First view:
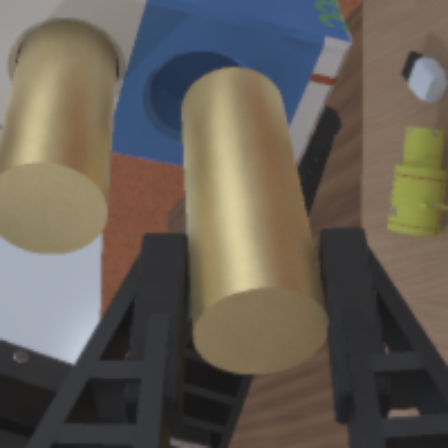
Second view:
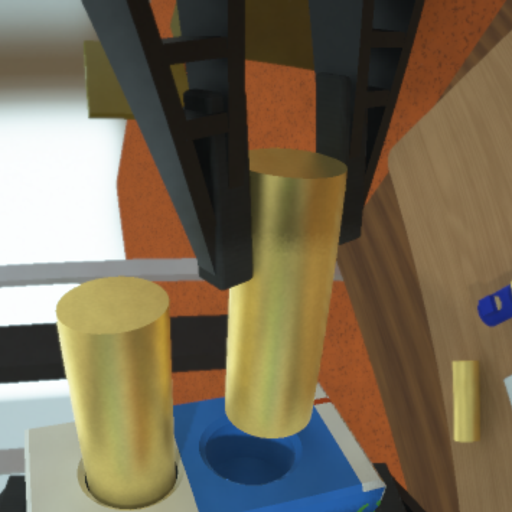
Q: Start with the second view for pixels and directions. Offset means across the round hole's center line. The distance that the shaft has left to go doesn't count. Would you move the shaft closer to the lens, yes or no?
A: Yes
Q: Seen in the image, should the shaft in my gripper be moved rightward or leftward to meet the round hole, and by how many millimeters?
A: Leftward, 3 mm
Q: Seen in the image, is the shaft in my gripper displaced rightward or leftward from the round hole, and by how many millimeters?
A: Rightward, 3 mm
